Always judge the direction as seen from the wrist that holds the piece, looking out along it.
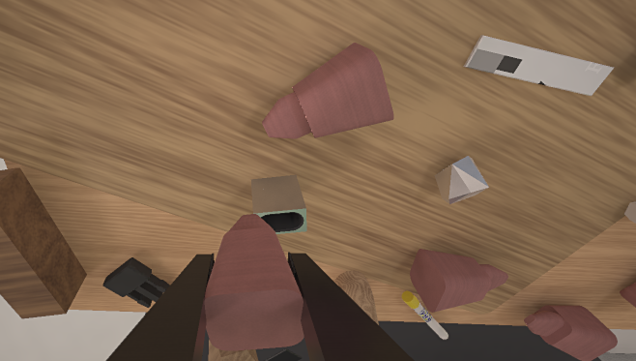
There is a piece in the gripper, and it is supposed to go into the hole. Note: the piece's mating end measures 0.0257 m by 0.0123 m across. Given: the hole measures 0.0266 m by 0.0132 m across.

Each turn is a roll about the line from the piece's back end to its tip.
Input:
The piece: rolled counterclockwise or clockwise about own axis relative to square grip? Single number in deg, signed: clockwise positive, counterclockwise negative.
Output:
-7
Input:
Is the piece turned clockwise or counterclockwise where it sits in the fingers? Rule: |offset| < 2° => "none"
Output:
counterclockwise
